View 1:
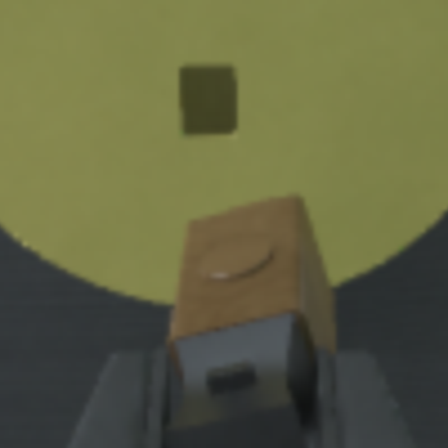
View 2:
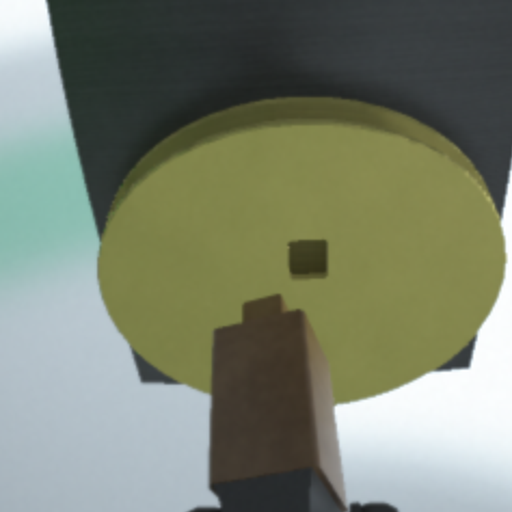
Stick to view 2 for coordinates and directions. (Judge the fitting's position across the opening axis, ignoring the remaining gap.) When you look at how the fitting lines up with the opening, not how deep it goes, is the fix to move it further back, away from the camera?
Yes
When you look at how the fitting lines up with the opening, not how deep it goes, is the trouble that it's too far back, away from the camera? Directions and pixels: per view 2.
No
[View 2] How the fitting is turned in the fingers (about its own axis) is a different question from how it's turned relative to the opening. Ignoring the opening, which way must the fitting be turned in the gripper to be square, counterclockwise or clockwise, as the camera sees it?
It must be turned clockwise in the gripper.
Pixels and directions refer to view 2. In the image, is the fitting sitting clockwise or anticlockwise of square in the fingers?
anticlockwise
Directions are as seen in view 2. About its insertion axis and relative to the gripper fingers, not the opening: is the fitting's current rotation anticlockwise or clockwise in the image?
anticlockwise
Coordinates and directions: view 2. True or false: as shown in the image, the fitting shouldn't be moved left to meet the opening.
True
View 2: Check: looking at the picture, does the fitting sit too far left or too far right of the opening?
Too far left
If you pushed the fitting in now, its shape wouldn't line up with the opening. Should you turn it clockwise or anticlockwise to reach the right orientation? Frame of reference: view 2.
Turn it clockwise.
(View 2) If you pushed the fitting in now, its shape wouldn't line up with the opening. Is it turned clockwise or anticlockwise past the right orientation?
It's turned anticlockwise past it.
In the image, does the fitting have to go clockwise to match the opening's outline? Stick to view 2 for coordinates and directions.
Yes.
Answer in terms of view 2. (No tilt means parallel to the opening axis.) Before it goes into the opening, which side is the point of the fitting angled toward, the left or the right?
It's angled toward the left.
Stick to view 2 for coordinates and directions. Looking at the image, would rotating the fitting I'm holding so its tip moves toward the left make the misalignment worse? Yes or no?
Yes
